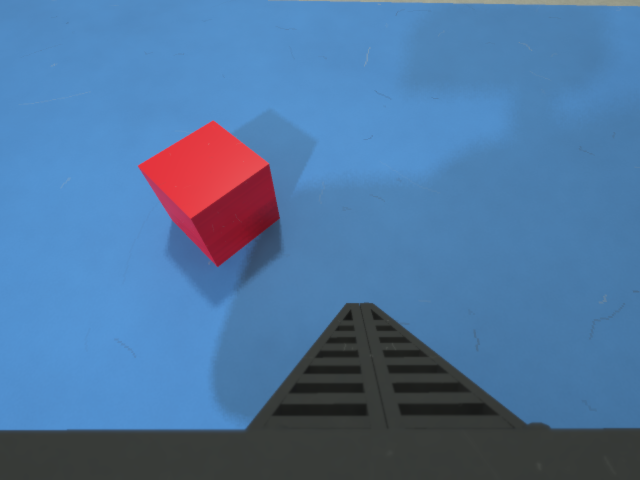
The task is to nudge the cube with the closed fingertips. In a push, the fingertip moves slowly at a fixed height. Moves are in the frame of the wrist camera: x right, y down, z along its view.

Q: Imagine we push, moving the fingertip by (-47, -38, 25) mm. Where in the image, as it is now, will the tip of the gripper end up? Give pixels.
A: (227, 206)

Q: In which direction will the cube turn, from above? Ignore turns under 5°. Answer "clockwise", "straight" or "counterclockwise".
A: straight

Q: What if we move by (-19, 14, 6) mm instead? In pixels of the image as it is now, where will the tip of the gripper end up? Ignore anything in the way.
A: (298, 358)

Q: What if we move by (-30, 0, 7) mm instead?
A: (267, 314)

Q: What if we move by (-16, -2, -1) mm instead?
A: (309, 313)
